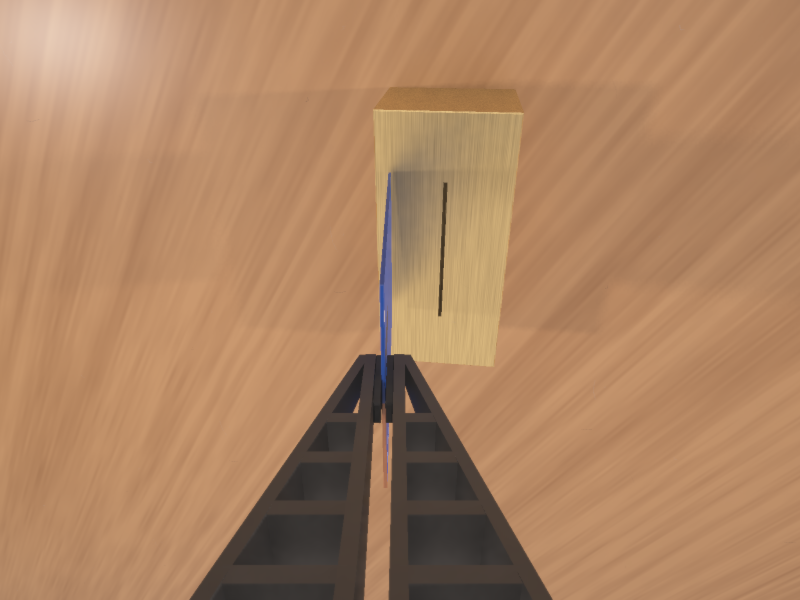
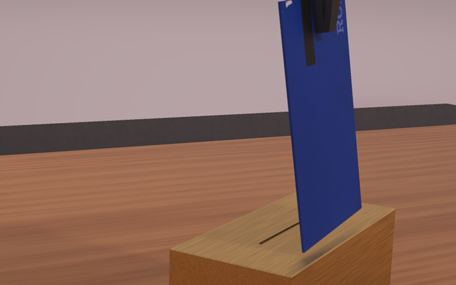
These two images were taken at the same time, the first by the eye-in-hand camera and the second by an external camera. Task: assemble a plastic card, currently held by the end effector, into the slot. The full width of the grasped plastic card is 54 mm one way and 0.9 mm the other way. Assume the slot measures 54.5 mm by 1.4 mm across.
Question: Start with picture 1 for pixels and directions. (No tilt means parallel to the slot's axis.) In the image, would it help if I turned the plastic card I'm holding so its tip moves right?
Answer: Yes
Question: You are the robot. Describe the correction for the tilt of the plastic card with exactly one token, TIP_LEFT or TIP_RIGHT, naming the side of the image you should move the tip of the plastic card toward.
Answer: TIP_RIGHT
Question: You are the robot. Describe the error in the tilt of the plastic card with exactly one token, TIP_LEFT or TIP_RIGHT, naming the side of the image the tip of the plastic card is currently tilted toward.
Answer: TIP_LEFT
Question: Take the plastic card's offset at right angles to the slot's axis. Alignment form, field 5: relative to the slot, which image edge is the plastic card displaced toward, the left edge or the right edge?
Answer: Left edge
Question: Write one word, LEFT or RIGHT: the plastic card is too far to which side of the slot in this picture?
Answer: LEFT
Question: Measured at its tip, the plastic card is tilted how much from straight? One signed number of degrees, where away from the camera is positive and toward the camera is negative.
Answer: +5°
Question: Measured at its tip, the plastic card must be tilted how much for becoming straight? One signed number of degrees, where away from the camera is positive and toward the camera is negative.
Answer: -5°
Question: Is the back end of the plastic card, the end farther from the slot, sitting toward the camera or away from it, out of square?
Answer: Toward the camera
